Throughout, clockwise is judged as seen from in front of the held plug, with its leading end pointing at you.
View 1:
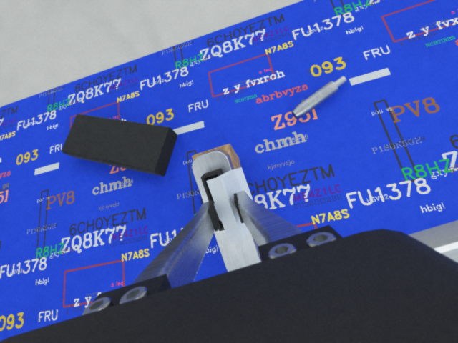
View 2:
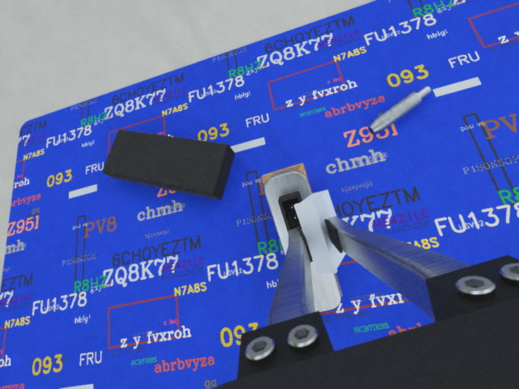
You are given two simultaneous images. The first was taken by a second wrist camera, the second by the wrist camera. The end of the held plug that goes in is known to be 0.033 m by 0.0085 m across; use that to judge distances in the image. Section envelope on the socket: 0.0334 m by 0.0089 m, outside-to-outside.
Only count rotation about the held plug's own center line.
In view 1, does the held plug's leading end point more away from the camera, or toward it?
Away
